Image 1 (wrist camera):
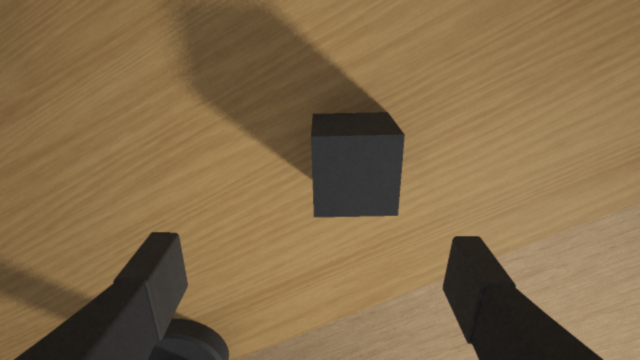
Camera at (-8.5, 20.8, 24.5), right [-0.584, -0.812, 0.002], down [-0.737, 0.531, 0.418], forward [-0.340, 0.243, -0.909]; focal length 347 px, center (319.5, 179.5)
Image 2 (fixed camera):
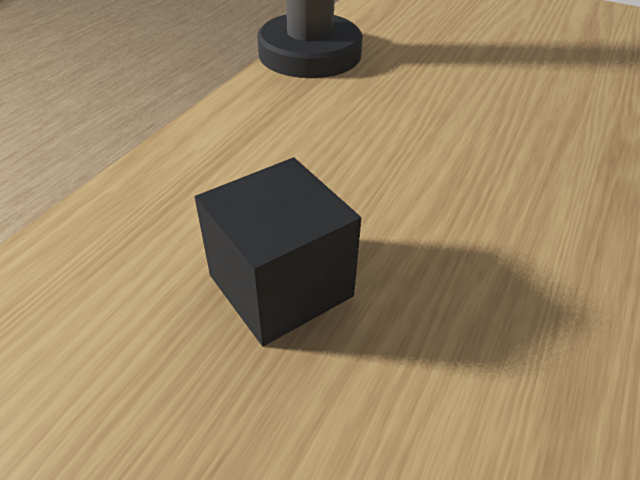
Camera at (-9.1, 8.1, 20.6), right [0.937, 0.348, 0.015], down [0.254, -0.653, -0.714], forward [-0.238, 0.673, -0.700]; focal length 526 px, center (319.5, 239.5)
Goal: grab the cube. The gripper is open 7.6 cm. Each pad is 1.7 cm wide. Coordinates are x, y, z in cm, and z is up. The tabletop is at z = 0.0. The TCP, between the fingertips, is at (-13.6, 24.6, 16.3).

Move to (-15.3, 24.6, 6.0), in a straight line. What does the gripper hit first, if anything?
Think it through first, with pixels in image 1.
Path of the gripper's tip: (315, 261) to (335, 168)
Height above the table: 16.3 cm to 6.0 cm
Nothing is in the way.
Answer: Nothing
